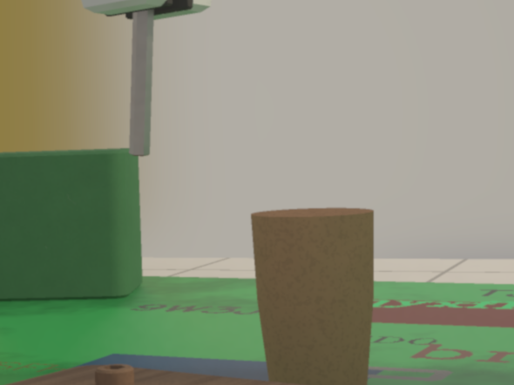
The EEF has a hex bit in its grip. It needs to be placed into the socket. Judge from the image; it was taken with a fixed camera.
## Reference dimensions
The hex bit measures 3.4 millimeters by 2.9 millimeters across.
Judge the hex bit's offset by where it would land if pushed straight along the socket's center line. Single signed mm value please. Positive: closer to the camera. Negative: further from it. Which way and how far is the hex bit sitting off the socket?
3.4

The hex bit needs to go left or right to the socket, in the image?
Left

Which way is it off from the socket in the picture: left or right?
Right

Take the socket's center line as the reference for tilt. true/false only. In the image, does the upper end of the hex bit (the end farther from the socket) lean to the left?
false

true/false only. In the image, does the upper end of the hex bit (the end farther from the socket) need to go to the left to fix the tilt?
true

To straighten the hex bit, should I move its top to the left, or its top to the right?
Top to the left

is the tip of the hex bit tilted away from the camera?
yes
